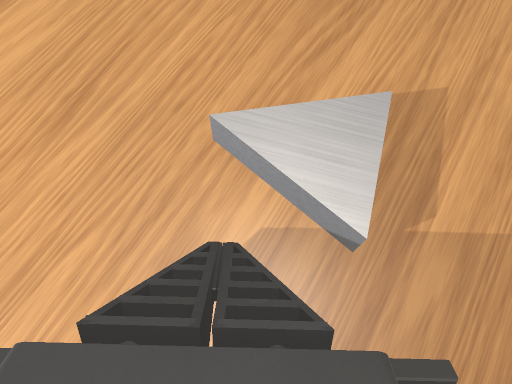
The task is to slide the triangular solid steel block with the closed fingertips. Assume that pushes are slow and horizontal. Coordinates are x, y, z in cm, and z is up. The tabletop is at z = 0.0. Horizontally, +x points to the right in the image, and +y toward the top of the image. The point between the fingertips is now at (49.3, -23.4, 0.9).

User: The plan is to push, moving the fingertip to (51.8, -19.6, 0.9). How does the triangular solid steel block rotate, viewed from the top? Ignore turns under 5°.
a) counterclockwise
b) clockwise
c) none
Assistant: b
